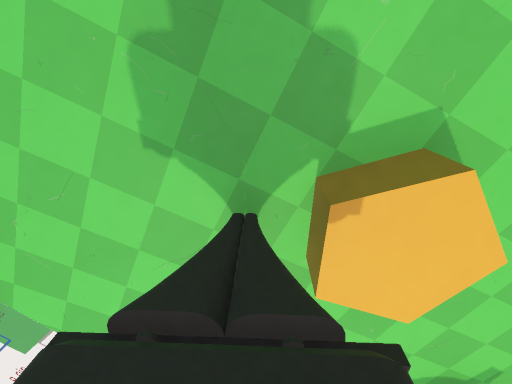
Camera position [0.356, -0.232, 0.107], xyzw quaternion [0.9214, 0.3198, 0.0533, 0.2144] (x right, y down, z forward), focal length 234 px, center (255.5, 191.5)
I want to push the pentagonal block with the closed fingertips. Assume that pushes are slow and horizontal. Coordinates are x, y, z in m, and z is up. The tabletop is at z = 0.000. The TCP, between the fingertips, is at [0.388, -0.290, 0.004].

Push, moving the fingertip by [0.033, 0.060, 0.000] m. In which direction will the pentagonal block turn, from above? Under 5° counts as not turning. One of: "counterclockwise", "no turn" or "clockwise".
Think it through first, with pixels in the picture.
The push goes from [244, 221] to [381, 173].
In the picture, it goes mostly right.
The center of mass is at [388, 238]. Projected to the push's height, it's at [378, 226].
The push's line passes above the center of mass.
Pushing right, above the center of mass, turns it clockwise.
Answer: clockwise
